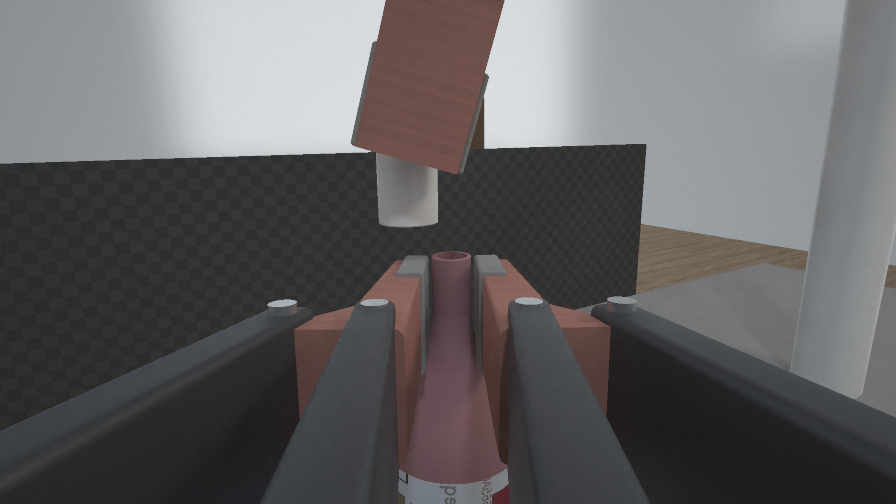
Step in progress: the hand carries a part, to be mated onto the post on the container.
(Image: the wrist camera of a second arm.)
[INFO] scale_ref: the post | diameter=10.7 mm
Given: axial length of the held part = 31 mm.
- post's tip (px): x=451, y=255
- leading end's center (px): x=408, y=222
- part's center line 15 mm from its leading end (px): x=406, y=165
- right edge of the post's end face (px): x=470, y=255
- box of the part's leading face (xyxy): [379, 217, 437, 227]
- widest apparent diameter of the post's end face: 39 px
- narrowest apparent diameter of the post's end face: 9 px
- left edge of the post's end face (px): x=431, y=256
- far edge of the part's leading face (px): x=409, y=217
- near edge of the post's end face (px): x=452, y=260
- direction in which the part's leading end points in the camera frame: [0.01, 0.97, 0.23]
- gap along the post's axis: 9.3 mm
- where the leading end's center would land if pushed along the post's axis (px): x=409, y=256
